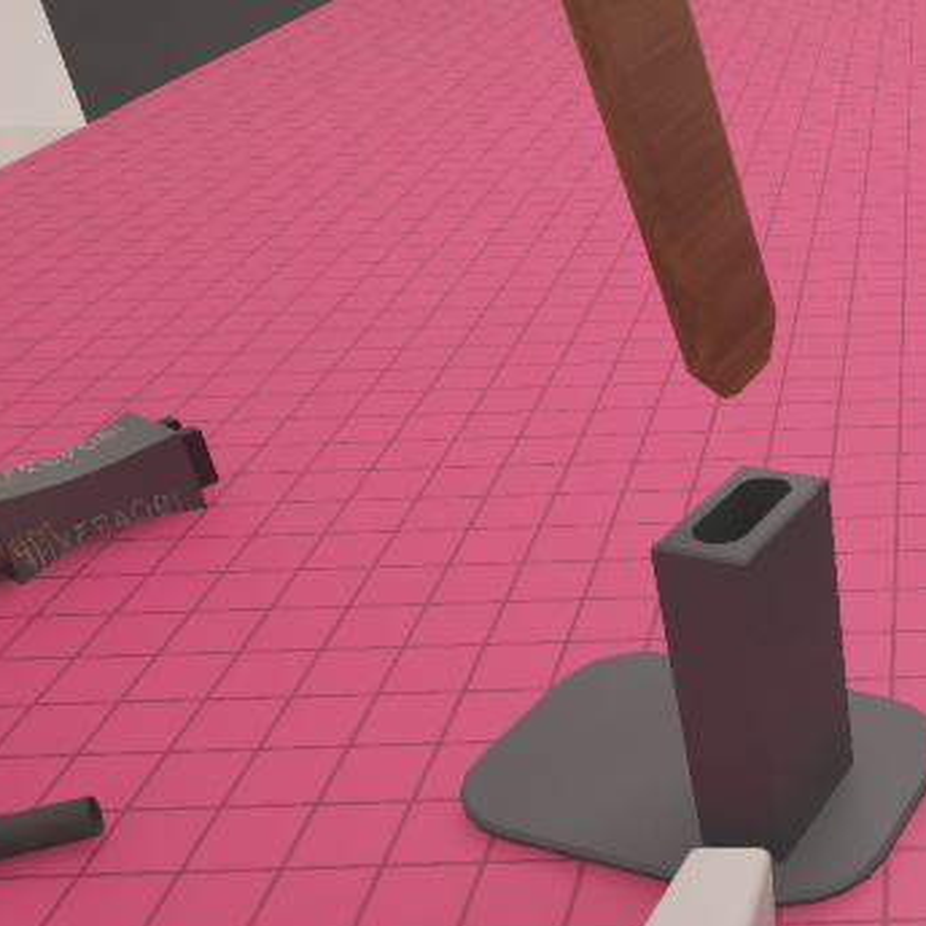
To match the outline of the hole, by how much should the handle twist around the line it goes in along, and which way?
Anticlockwise, 4.0°.

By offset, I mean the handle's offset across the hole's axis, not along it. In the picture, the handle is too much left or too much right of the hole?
Too much right

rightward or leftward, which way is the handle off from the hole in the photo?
rightward

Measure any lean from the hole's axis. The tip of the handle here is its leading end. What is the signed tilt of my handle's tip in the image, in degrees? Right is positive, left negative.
9.6°

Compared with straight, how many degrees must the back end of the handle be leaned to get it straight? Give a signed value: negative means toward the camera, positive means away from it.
+5.2°

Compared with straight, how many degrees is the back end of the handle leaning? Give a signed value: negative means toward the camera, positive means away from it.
-5.2°

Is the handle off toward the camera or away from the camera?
away from the camera
